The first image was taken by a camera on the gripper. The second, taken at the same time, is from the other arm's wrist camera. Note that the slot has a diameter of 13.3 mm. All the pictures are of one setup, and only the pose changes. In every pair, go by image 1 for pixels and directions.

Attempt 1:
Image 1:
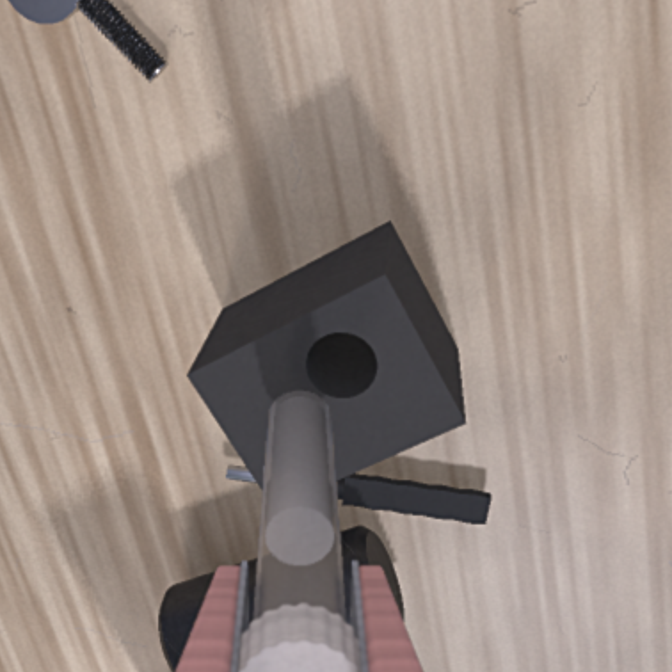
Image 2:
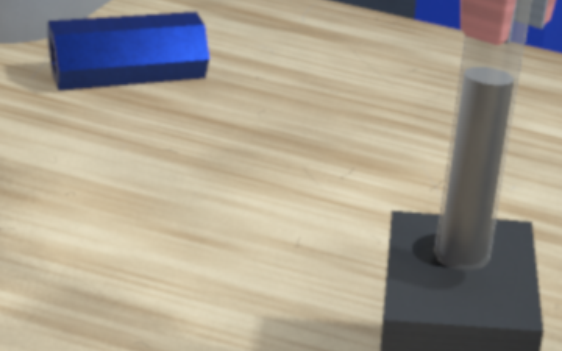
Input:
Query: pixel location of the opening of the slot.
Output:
[341, 365]

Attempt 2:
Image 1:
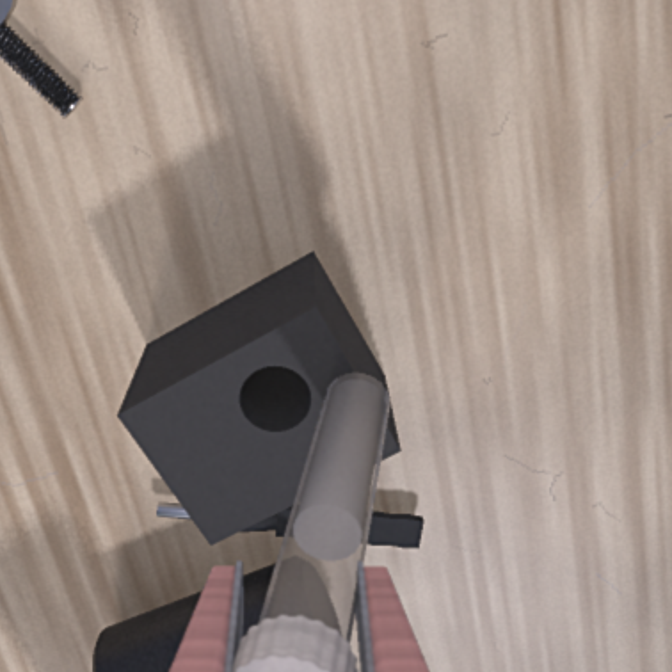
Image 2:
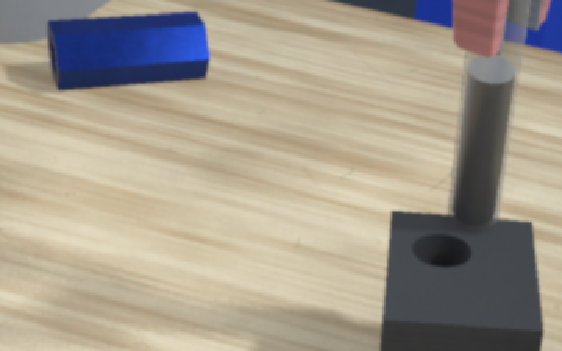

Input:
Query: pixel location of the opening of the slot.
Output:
[275, 399]

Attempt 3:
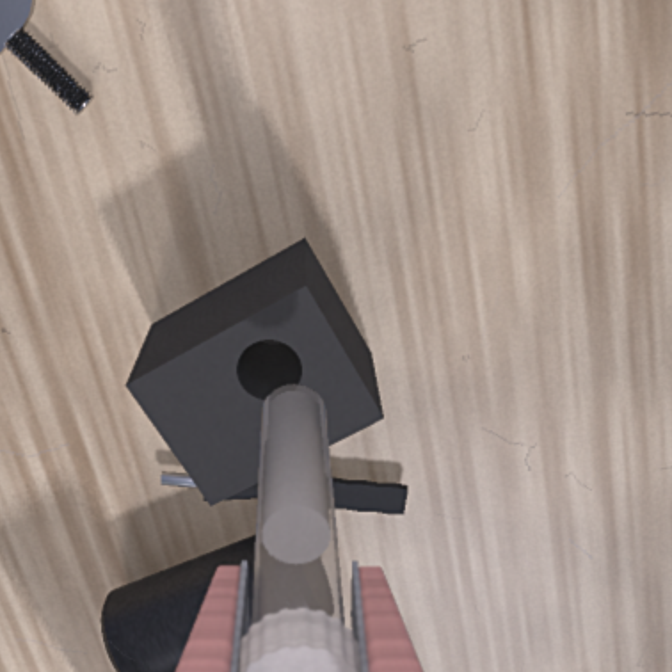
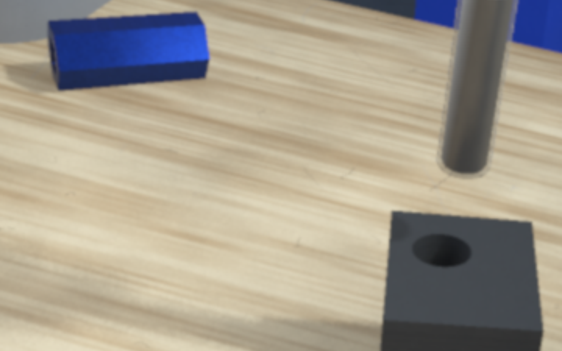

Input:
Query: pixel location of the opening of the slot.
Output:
[269, 370]

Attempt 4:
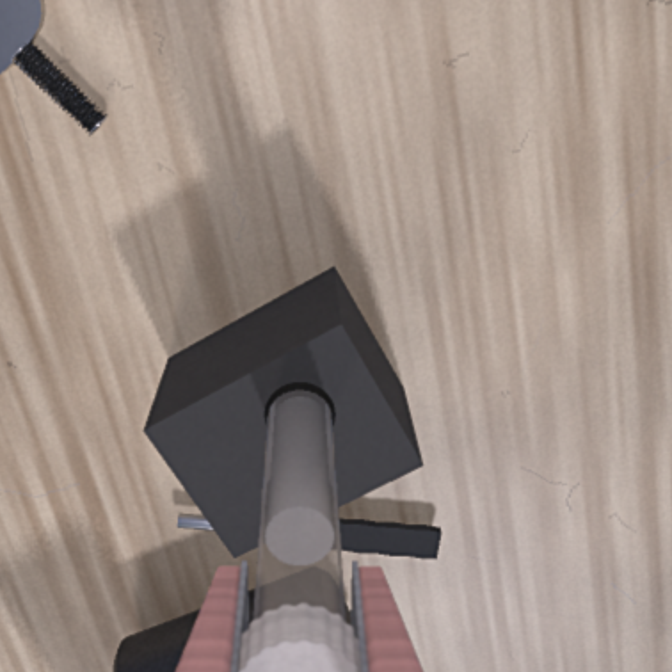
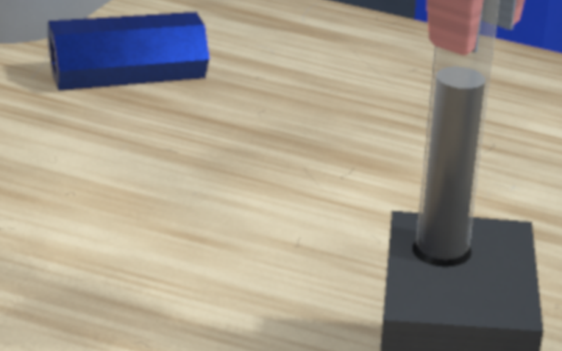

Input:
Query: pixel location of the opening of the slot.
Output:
[299, 414]

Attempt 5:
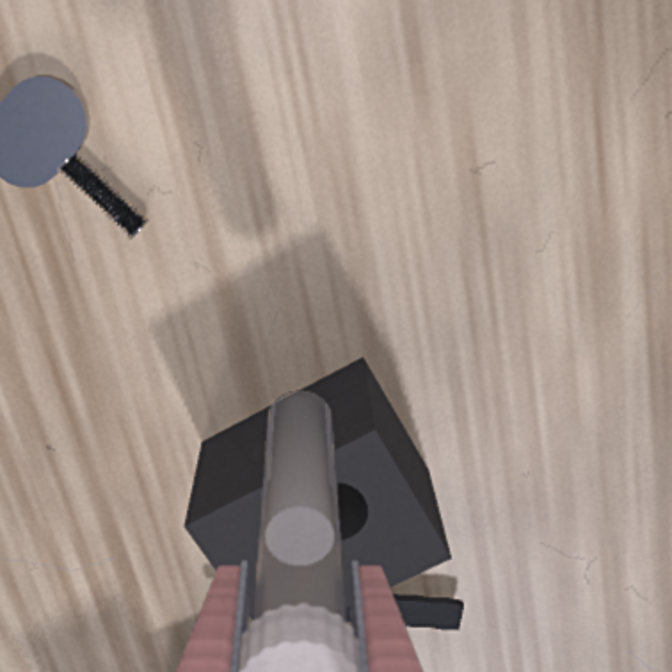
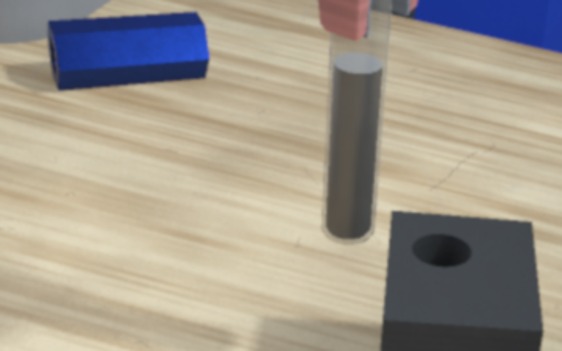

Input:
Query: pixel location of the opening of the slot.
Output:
[334, 512]
